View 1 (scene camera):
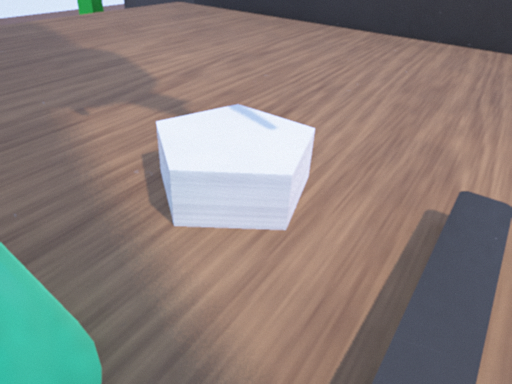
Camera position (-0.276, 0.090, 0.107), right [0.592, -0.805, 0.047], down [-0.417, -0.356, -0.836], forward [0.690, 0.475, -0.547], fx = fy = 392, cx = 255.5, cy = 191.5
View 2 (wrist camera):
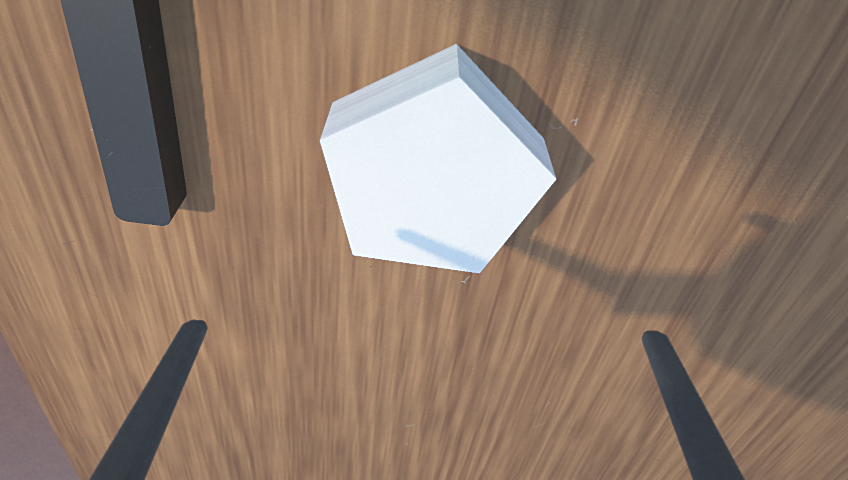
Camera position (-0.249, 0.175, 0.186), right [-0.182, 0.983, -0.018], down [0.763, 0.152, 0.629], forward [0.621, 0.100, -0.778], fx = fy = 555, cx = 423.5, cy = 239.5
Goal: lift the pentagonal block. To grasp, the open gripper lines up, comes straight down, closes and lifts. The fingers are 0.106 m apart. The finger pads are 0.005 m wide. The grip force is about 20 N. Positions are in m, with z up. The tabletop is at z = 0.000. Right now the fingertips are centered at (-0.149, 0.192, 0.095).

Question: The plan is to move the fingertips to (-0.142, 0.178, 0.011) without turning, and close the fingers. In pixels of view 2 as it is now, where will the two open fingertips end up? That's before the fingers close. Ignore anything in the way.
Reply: (243, 160) and (533, 166)

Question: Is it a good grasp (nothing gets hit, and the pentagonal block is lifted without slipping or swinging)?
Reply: No.

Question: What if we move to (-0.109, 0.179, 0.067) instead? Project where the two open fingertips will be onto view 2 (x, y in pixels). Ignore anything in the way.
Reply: (202, 336) and (529, 344)

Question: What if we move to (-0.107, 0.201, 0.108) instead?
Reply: (234, 467) and (622, 476)

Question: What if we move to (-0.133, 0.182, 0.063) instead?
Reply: (210, 276) and (558, 284)

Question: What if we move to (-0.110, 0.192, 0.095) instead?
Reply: (215, 415) and (584, 424)
